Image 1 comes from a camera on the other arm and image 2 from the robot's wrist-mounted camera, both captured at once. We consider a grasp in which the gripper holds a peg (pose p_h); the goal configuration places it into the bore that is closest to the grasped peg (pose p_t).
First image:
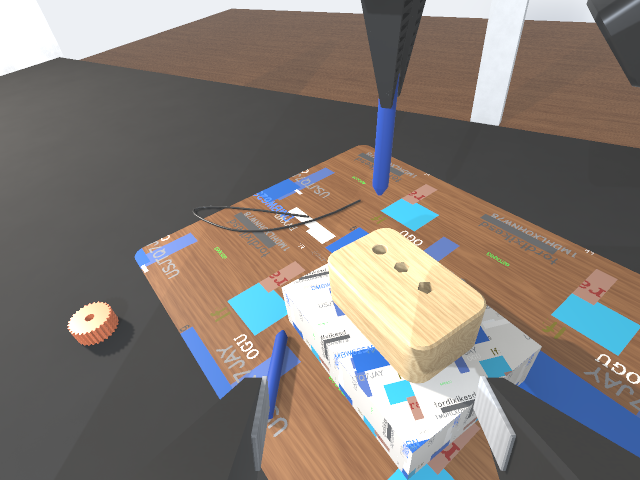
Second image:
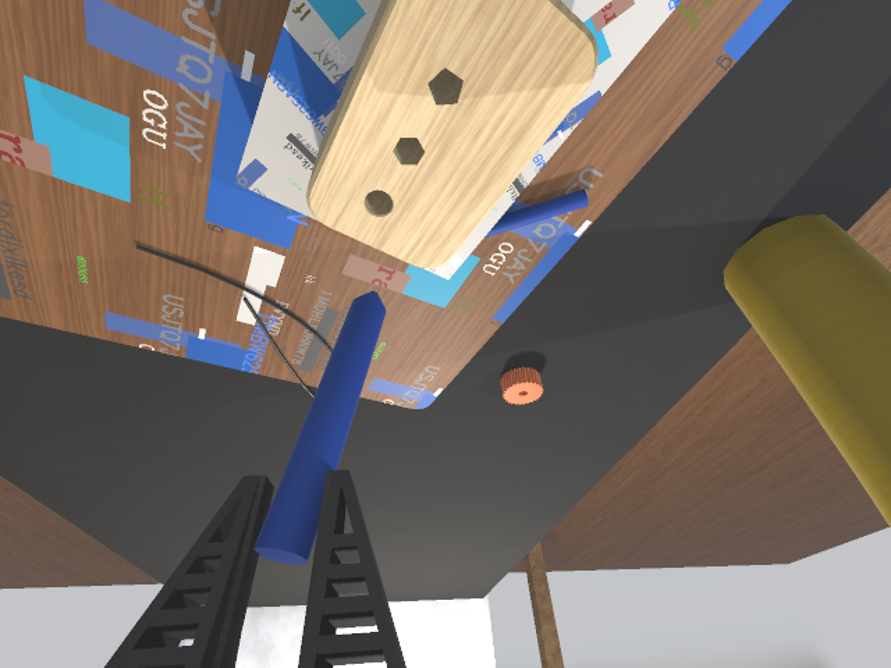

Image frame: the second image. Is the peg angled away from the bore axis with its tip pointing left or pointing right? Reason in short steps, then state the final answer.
Tip at (373, 294)
50 mm back along its center line: (311, 470)
If it were straight, that would be at (360, 472)
The difference has a component of 49.6 px left
At about 5.33 px/mm, that's 49.6 / 5.33 = 9.3 mm
Its tail end leans asin(9.3 / 50) = 11° that way, so its tip points right
So: right
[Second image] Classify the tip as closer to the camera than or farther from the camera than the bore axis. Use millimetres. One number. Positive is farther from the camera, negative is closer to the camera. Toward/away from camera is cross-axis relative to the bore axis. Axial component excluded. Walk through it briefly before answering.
The second image: tip at (373, 294), bore at (378, 203)
The first image: tip at (379, 194), bore at (379, 249)
Let g be the gap along the axis, d the offset away from the second image's camera, and s the offset to the right in the second image
s ≈ 0.7 mm
In the second image it looks 23.6 mm out along the axis: 0.53 g + 0.85 d = 23.6
In the first image it looks -0.9 mm across the axis (right is positive): -0.89 d - 0.46 s = -0.9
Solving: g = 43.5 mm, d = 0.6 mm
So: 0.6
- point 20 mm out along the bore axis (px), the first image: (380, 225)
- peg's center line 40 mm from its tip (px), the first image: (385, 125)
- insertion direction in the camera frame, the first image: [0.08, 0.75, 0.66]
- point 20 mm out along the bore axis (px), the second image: (375, 239)
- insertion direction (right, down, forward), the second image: [-0.06, -0.75, 0.66]
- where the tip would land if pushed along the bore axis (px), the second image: (380, 205)
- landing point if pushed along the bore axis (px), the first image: (378, 249)
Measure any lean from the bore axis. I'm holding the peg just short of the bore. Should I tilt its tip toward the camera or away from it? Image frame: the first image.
Away from the camera.
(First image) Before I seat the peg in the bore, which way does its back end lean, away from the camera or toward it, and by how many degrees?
Away from the camera, by 10 degrees.
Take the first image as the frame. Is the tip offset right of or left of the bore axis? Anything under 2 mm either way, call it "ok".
ok
